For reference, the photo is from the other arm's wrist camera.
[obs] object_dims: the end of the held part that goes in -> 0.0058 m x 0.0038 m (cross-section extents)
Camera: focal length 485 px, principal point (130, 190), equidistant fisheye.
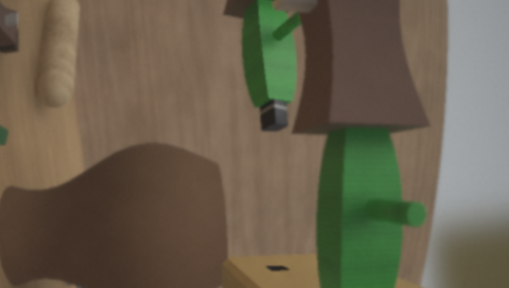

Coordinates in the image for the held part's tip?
(275, 128)
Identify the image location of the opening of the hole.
(277, 268)
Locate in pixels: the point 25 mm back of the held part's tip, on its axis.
(264, 19)
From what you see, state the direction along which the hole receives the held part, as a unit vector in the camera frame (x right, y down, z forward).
[0.01, 1.00, 0.02]
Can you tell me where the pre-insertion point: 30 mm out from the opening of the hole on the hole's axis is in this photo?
(277, 115)
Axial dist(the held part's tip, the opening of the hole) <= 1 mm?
no
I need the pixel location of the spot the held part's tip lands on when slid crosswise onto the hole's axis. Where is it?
(277, 126)
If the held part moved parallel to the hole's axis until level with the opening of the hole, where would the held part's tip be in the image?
(275, 265)
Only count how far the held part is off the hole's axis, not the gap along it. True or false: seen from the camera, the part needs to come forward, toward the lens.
True
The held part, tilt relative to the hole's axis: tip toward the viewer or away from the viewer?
toward
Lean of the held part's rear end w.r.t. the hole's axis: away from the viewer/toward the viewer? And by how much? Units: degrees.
away, 10°
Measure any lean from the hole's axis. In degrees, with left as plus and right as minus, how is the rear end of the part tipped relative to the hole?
+3°
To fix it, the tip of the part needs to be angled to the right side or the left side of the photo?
It needs to be angled to the left side.
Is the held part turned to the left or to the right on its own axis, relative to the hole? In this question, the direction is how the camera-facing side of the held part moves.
right
